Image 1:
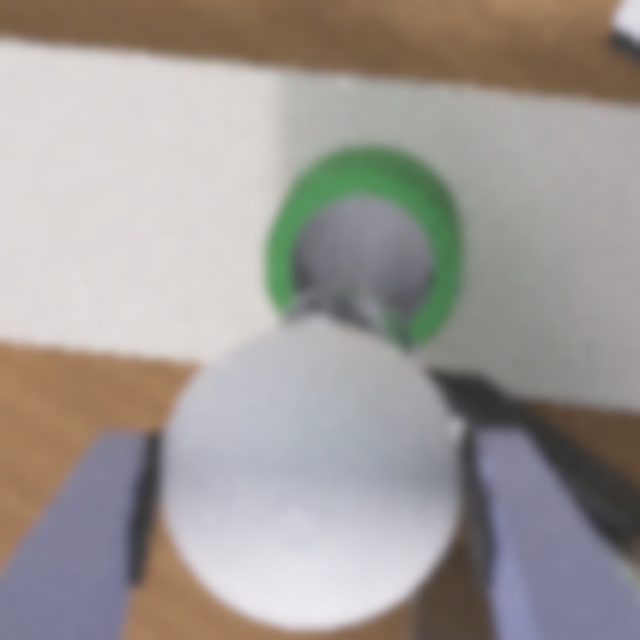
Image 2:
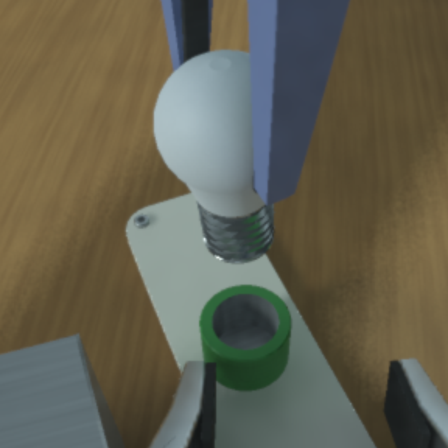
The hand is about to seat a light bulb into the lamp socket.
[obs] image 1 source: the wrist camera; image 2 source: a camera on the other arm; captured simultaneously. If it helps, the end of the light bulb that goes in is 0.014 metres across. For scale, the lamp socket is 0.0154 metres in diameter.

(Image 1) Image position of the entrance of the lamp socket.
(361, 268)
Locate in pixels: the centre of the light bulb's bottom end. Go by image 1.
(342, 356)
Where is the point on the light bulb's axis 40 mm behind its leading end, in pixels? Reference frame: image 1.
(296, 528)
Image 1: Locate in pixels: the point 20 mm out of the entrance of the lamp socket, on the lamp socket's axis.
(349, 316)
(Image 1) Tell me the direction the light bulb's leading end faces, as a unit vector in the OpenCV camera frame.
[0.10, -0.28, 0.96]
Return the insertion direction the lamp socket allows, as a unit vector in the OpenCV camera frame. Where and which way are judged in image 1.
[0.08, -0.23, 0.97]
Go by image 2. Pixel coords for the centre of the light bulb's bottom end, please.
(239, 237)
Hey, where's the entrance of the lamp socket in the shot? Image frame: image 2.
(245, 320)
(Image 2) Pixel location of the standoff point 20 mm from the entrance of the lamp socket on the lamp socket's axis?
(244, 268)
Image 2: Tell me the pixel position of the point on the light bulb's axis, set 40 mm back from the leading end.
(220, 68)
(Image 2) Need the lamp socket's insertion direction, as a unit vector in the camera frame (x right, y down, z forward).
[0.03, 0.70, 0.71]
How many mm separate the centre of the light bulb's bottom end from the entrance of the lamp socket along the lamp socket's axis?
30.7 mm
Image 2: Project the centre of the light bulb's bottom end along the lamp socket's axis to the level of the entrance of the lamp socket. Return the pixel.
(241, 322)
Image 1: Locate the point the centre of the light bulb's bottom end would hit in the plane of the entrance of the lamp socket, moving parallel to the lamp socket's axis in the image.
(362, 278)
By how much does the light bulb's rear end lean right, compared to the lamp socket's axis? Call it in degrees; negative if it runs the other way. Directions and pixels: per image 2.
-3
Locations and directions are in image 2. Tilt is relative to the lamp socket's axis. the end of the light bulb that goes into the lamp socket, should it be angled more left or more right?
left
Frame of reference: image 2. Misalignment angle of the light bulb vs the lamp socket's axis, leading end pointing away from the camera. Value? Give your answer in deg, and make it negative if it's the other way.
1
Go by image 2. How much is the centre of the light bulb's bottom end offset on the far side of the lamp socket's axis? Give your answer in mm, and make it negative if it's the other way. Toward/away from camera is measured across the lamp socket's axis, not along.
-0.5
